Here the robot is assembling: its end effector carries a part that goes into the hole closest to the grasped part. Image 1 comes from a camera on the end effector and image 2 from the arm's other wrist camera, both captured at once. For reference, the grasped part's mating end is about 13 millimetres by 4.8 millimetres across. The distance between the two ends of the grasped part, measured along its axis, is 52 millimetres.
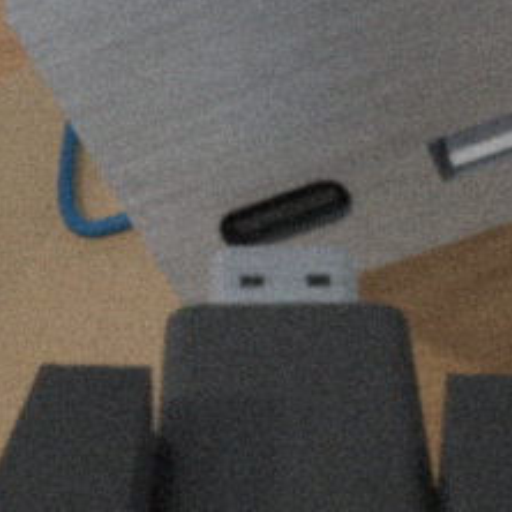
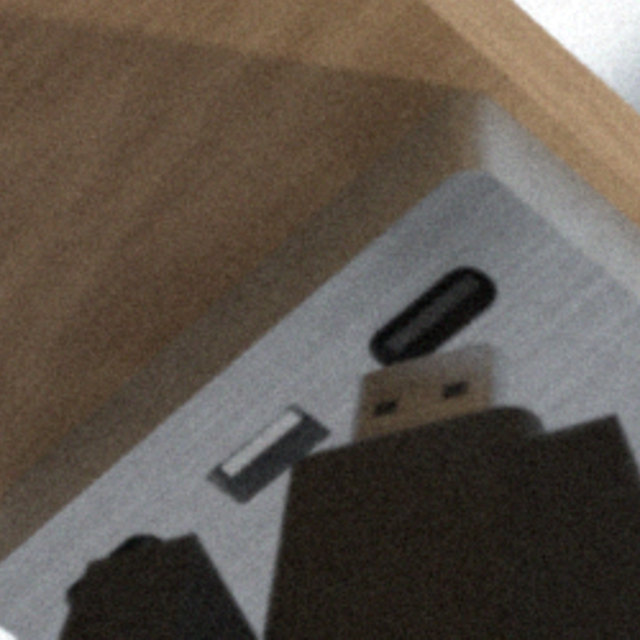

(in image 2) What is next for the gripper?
Swing the part's rear end 2 degrees nearer to the camera, pivoting on its leading end. Twist it 25 degrees anticlockwise, as seen from its rear end. Then slide it straight in.
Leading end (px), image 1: (283, 265)
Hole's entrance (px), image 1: (285, 216)
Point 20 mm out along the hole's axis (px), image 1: (280, 368)
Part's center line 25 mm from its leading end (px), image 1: (292, 485)
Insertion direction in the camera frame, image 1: [0.03, -0.44, 0.90]
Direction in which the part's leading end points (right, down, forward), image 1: [-0.02, -0.42, 0.91]
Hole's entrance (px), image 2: (432, 320)
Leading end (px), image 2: (433, 377)
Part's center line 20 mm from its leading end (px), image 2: (422, 574)
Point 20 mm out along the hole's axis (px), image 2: (431, 488)
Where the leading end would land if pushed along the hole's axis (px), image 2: (433, 321)
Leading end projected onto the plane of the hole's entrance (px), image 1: (284, 215)
